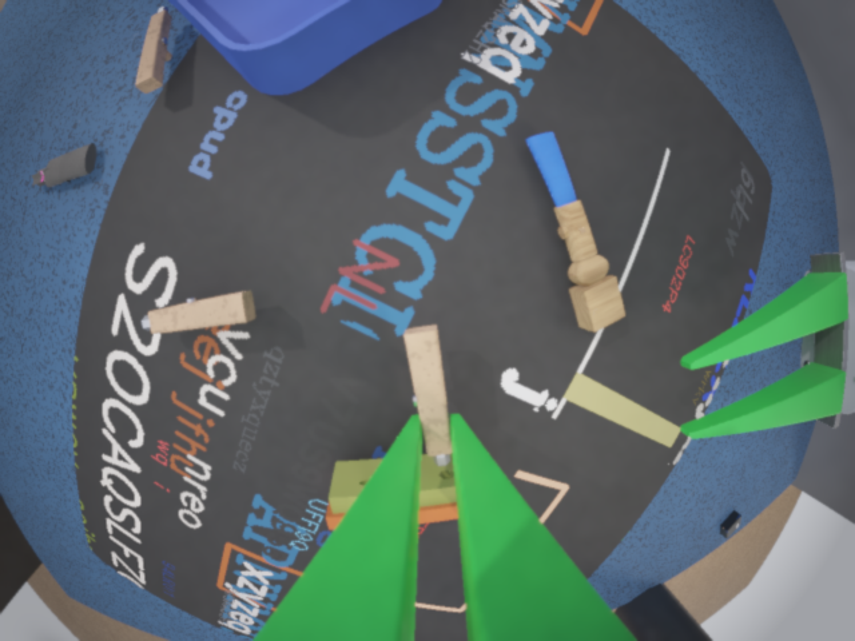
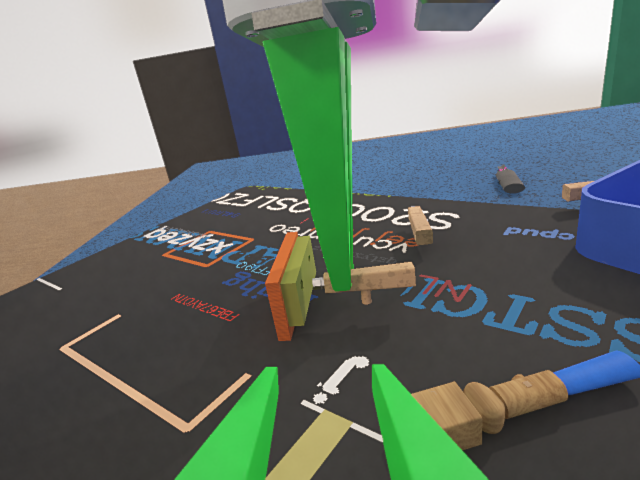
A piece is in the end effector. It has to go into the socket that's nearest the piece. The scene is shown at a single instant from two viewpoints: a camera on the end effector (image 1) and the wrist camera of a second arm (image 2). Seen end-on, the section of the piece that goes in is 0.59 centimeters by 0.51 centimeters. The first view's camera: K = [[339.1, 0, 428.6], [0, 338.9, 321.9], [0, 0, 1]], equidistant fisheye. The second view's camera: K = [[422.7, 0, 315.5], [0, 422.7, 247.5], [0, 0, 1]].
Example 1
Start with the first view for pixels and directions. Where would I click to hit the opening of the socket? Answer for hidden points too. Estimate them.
(446, 474)

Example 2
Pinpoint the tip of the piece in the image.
(442, 462)

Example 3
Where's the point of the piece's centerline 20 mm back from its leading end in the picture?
(434, 414)

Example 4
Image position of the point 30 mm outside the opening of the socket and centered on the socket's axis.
(443, 402)

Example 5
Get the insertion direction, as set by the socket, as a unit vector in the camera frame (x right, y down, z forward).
[0.06, 0.98, 0.18]

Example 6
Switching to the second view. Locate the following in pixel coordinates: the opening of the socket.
(301, 285)

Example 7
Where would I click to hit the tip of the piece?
(313, 284)

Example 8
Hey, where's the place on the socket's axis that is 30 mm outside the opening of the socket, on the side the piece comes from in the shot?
(362, 280)

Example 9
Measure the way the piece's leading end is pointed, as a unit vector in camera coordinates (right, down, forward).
[-0.99, 0.11, 0.08]

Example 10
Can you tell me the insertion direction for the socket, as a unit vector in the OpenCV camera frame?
[-0.98, 0.09, 0.16]

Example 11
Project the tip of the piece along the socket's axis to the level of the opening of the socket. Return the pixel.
(302, 285)

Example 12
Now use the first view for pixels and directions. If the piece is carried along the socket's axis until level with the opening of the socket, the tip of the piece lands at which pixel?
(442, 473)

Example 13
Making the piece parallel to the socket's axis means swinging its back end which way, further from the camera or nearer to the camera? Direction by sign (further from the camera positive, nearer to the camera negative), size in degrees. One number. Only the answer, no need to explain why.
-1

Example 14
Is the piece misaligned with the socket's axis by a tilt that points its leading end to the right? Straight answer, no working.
Yes

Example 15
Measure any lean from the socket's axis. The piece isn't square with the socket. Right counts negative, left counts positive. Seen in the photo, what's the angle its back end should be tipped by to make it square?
-5°
